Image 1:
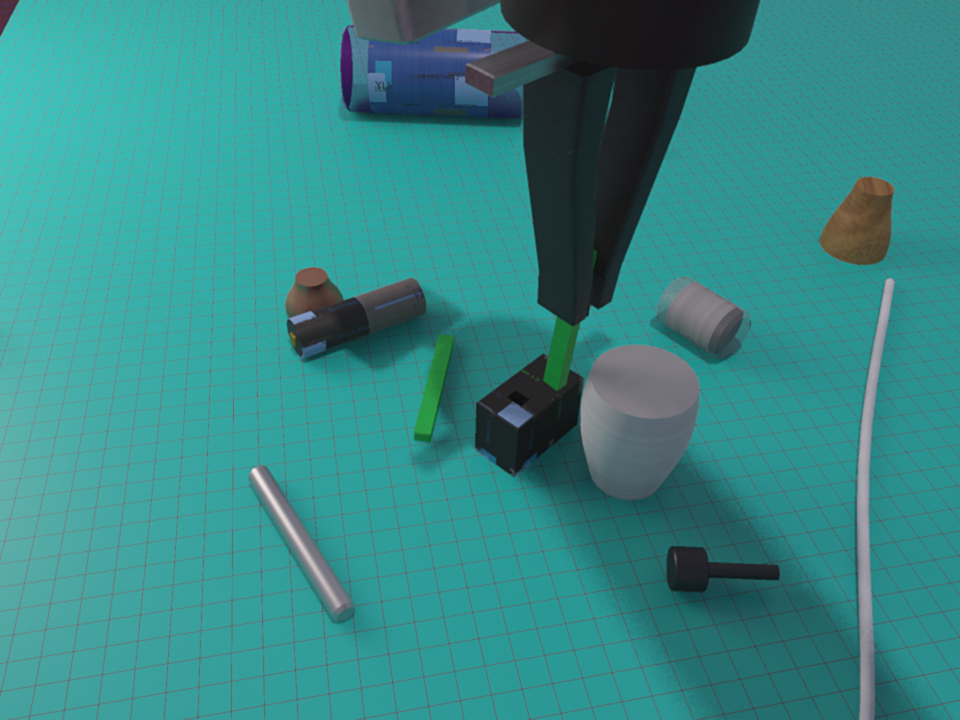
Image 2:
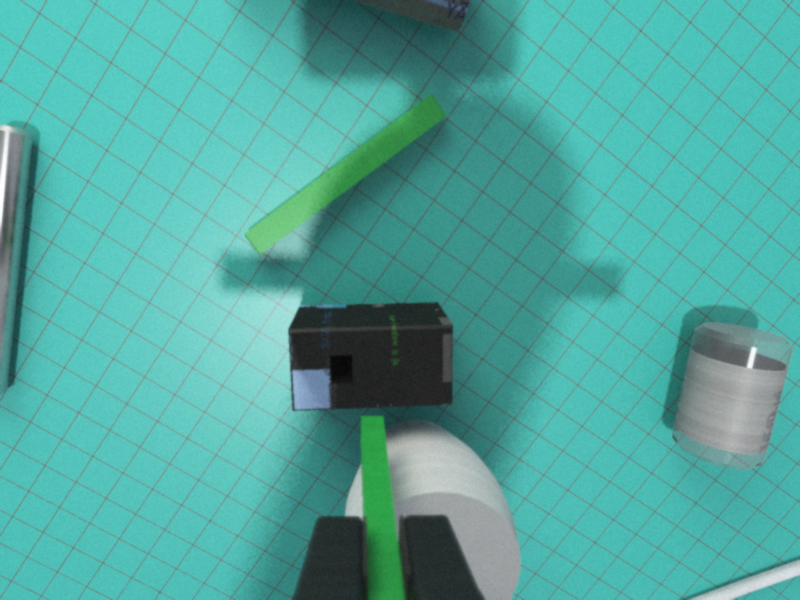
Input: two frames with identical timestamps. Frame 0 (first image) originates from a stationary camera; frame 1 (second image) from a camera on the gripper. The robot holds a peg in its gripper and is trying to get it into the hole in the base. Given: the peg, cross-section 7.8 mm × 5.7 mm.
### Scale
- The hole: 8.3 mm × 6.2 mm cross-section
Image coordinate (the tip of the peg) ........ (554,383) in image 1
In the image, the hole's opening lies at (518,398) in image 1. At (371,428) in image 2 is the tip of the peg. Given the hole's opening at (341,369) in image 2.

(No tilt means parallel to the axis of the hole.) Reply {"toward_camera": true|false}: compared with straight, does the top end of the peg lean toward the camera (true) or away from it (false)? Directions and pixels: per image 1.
{"toward_camera": true}

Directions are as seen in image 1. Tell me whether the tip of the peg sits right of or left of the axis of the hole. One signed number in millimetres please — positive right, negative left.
+14.8

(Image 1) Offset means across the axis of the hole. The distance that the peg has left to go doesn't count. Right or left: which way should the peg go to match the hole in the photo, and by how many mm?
Left, 14.8 mm

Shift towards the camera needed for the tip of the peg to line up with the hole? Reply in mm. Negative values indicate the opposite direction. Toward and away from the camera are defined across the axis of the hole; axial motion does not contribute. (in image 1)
-1.0

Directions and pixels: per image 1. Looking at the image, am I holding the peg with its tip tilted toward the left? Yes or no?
Yes

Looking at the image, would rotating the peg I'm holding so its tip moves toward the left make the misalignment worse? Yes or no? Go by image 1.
Yes

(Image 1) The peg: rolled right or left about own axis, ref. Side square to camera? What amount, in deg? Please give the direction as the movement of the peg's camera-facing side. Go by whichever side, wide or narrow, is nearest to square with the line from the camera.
Left, 33°
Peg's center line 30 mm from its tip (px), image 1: (566,331)
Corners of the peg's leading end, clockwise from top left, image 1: (544,381), (552,376), (564,385), (556,390)
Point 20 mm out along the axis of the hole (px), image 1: (520,364)
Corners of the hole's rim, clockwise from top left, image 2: (329,355), (352,354), (353,383), (330,384)
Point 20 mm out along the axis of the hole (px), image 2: (338,396)
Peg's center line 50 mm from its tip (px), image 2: (382,572)
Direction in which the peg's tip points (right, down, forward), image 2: [-0.09, -0.28, 0.96]
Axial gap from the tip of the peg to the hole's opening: 11.8 mm
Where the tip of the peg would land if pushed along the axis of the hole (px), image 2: (370,410)
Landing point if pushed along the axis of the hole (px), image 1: (552,403)
